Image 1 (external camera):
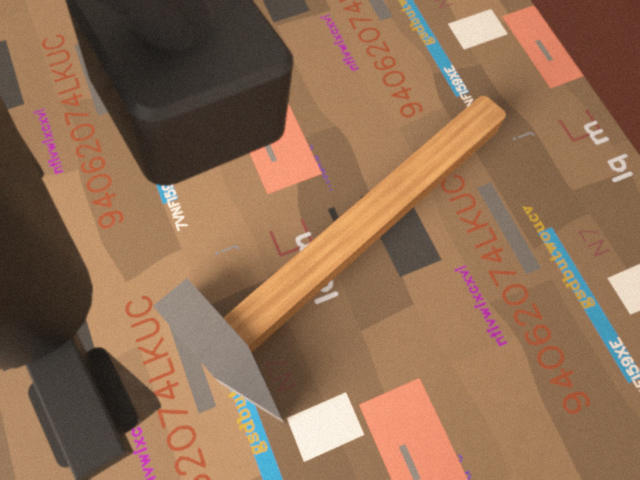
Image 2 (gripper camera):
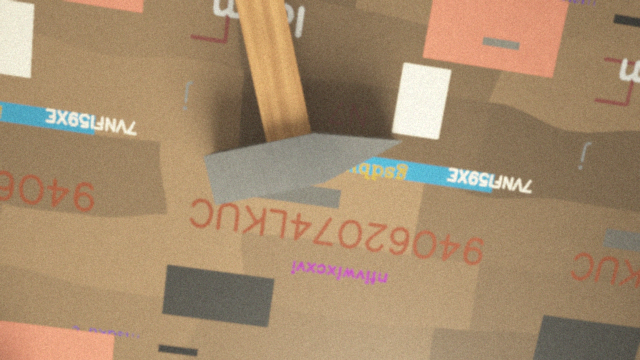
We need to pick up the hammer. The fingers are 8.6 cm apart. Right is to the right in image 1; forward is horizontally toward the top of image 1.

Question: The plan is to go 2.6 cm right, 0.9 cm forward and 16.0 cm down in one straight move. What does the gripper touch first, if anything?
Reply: The hammer
